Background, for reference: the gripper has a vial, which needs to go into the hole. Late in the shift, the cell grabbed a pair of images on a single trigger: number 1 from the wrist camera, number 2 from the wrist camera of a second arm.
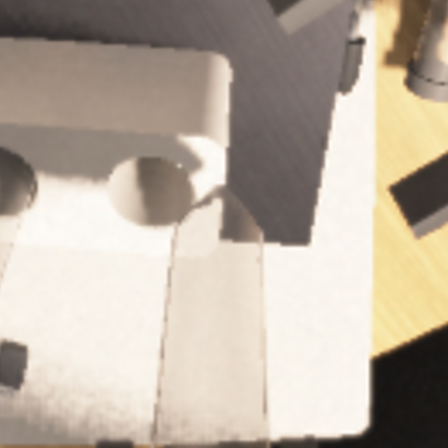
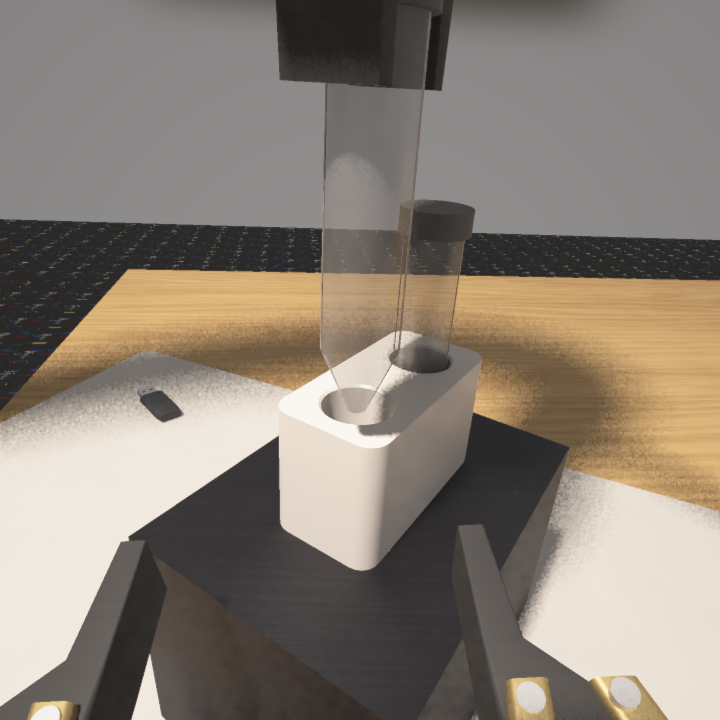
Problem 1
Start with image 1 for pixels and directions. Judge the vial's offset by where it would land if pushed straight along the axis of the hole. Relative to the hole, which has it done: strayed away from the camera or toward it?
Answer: toward
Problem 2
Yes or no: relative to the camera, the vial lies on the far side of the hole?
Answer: No
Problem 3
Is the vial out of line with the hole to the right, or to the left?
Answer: right
